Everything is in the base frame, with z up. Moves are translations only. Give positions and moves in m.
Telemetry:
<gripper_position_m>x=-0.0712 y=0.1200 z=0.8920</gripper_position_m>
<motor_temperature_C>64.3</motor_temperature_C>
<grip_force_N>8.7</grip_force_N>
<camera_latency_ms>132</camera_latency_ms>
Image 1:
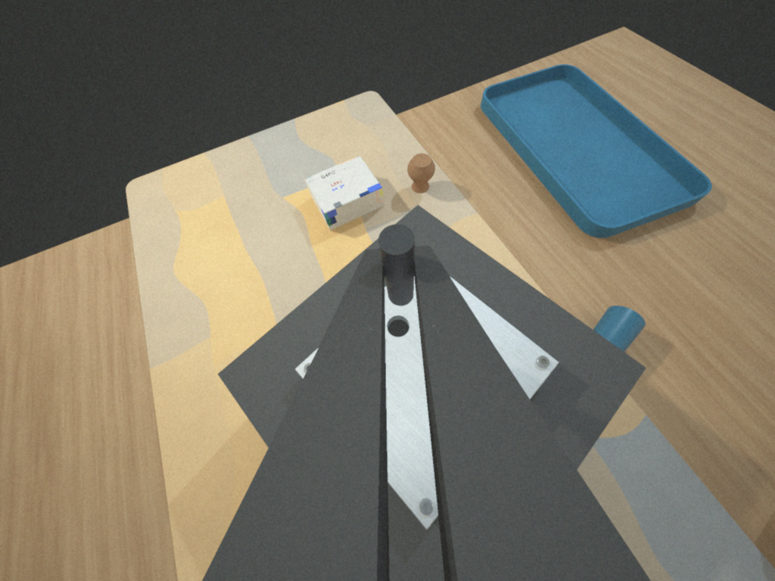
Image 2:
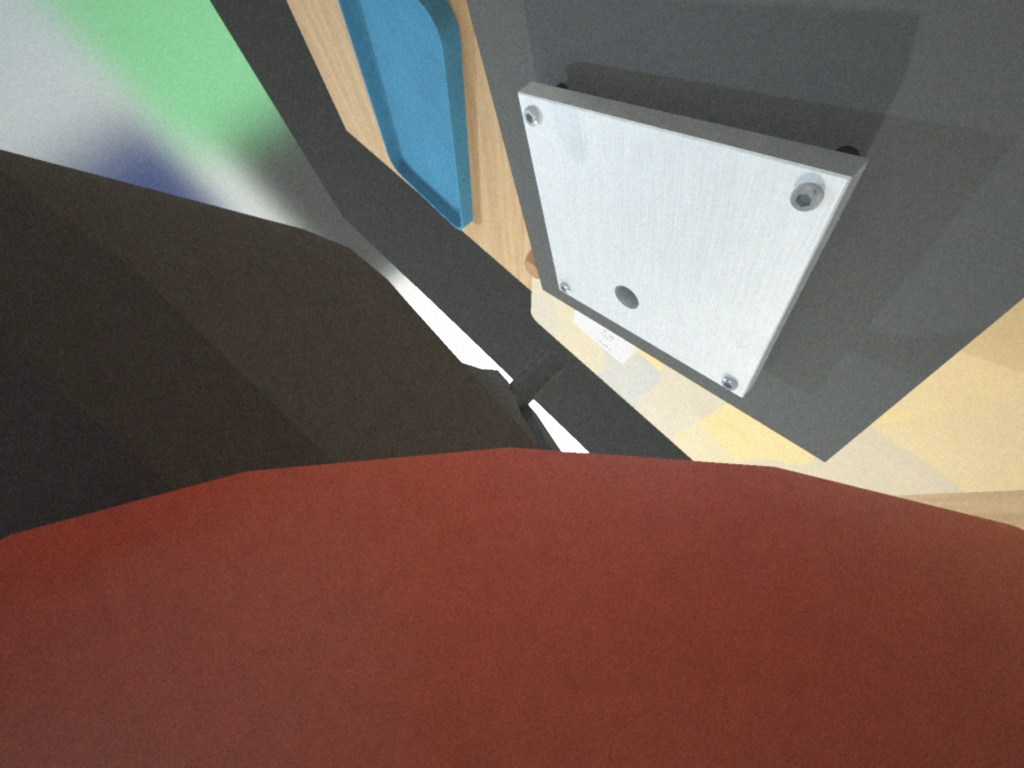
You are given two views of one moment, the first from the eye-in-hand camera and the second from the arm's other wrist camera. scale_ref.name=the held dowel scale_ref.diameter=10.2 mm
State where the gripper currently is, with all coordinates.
x=-0.0712 y=0.1200 z=0.8920
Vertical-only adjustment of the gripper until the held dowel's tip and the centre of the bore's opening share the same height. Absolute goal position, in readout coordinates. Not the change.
x=-0.0712 y=0.1200 z=0.8531
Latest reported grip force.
8.7 N
